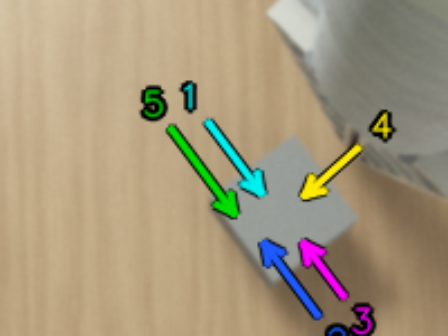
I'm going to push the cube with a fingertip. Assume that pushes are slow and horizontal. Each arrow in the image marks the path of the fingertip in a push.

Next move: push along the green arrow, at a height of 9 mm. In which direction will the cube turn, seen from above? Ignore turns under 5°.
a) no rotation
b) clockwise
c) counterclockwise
c
